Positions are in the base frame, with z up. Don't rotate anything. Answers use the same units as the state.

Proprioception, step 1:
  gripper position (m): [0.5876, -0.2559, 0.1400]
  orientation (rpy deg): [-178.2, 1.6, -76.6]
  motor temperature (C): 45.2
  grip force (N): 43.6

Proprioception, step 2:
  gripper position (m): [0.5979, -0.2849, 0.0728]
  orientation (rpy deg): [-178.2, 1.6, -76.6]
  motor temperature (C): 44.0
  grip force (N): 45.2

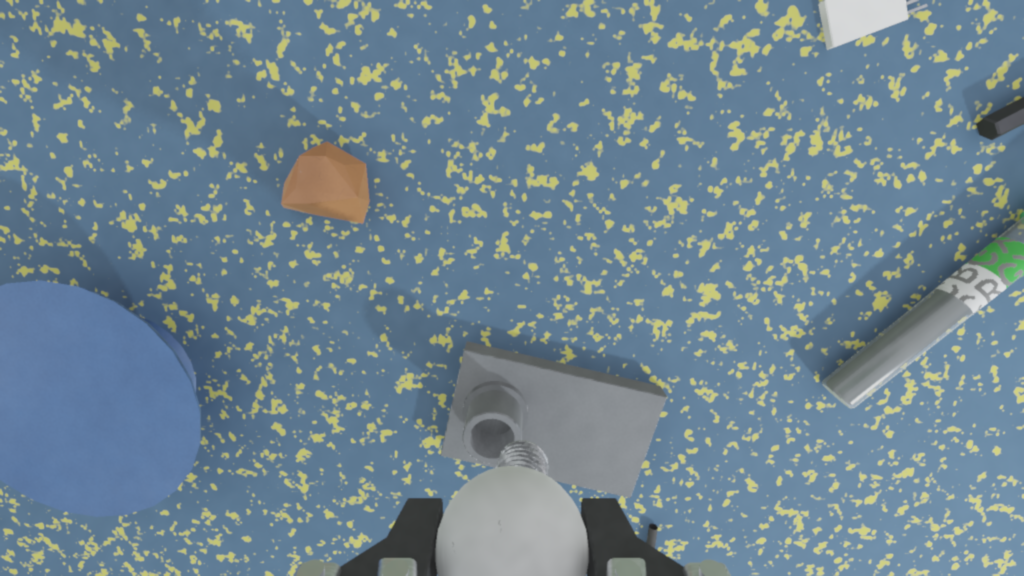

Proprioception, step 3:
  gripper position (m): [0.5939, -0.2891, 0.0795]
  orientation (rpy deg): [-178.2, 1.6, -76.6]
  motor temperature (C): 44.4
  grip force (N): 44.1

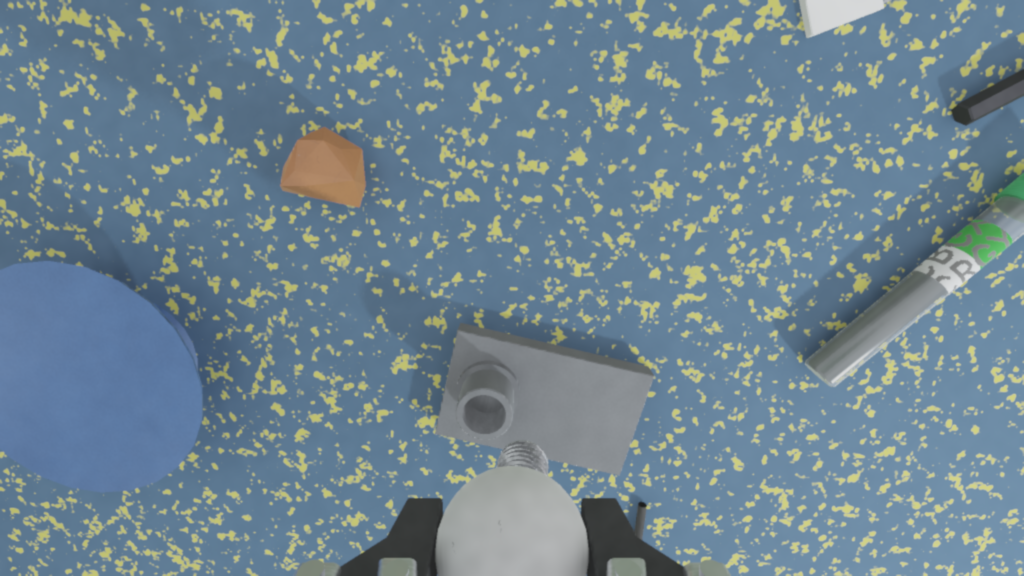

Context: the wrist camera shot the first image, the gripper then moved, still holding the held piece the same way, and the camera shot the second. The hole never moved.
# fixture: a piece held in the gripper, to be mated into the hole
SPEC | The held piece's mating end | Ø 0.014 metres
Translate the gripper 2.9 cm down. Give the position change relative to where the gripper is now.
[0.0000, 0.0000, -0.0290]
